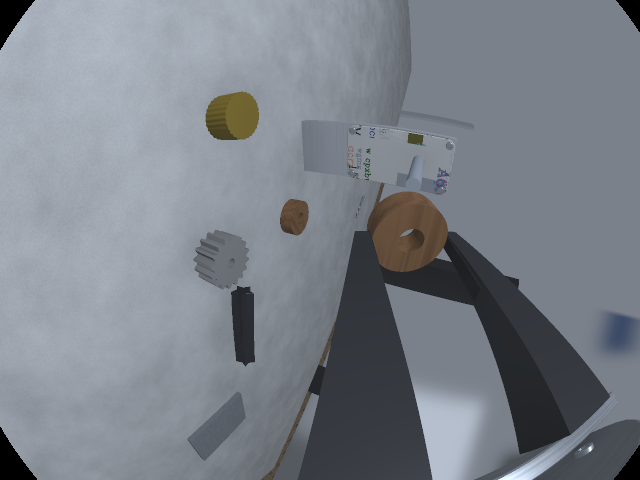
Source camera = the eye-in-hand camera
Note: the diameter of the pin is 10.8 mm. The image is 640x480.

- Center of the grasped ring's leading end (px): (403, 225)
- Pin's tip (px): (413, 185)
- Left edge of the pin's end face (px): (405, 183)
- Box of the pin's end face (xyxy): [405, 177, 420, 192]
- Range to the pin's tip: 16.1 cm
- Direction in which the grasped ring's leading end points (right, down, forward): [0.00, -0.56, 0.83]
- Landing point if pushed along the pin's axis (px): (412, 187)
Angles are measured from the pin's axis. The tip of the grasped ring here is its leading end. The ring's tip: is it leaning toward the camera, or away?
away
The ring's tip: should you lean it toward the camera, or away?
toward
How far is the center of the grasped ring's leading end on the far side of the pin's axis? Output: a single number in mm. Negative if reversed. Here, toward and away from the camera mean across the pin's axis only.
1.6
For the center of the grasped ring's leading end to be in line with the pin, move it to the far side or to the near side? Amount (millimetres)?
Near side, 1.6 mm
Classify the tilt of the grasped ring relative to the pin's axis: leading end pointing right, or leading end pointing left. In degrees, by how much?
Left, 23.8°
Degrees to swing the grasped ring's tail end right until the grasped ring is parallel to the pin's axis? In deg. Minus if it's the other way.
-23.8
